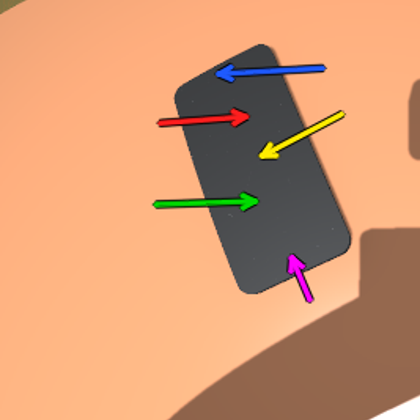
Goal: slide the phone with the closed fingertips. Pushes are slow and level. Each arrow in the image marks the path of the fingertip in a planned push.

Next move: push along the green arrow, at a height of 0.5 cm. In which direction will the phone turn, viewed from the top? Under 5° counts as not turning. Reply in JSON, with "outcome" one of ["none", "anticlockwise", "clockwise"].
{"outcome": "anticlockwise"}
